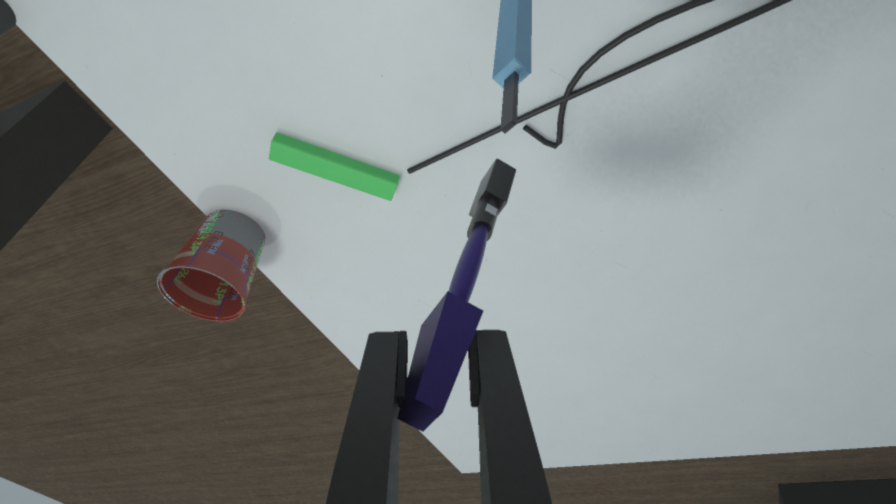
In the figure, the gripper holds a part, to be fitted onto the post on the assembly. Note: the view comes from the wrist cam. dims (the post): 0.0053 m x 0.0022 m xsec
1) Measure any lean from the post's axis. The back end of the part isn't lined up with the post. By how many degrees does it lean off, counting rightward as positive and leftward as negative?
-8°

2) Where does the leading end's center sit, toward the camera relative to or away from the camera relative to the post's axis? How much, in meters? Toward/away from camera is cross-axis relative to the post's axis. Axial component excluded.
0.000 m

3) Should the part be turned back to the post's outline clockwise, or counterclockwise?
clockwise

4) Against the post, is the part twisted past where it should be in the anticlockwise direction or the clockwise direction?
anticlockwise

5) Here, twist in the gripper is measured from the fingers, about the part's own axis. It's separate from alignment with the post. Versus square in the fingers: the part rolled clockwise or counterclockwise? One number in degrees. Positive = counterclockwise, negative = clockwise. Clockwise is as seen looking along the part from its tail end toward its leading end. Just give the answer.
-27

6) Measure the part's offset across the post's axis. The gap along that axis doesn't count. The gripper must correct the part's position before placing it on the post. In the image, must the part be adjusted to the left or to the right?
To the right

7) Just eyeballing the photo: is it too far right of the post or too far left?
It's too far left.

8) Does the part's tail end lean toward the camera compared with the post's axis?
yes

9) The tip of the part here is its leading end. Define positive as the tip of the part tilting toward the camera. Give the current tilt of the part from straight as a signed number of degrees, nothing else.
-7

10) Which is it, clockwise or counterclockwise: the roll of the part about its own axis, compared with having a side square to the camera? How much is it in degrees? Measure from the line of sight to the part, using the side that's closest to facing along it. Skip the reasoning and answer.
15° clockwise
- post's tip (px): (508, 128)
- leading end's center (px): (498, 175)
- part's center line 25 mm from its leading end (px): (481, 227)
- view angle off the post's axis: 34°
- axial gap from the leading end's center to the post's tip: 0.023 m
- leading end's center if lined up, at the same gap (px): (505, 174)
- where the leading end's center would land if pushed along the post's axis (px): (501, 128)
